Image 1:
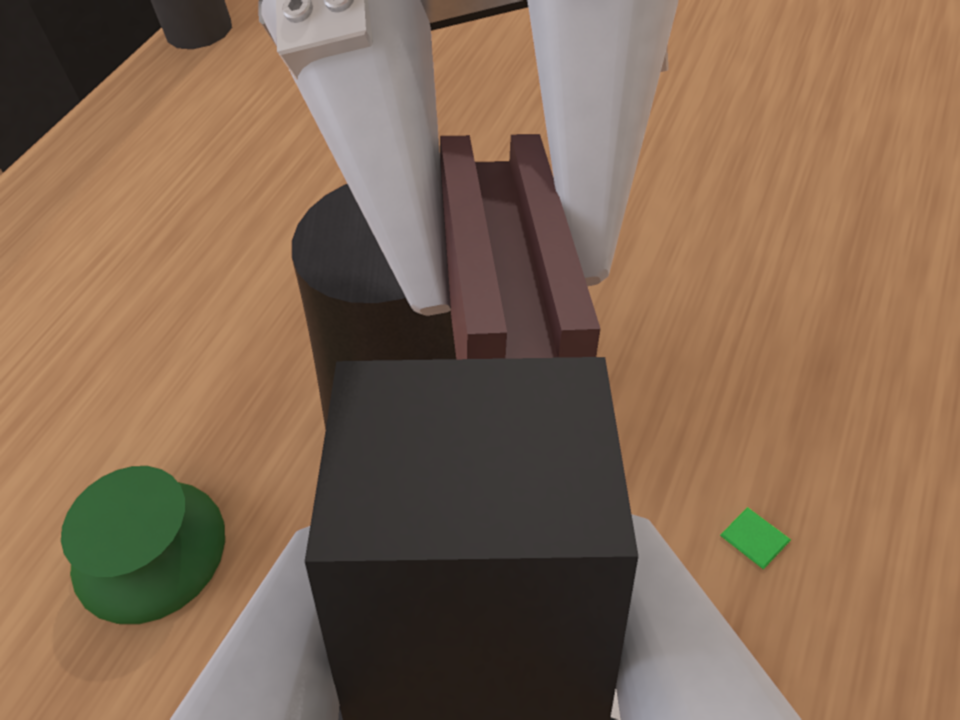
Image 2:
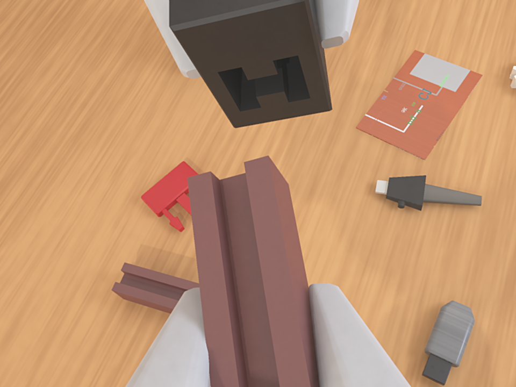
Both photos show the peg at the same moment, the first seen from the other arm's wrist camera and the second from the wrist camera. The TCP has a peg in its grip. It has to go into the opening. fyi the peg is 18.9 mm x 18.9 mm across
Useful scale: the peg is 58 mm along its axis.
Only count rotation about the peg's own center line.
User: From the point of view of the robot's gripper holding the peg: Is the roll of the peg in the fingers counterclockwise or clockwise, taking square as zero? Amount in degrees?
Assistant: 16.0° counterclockwise
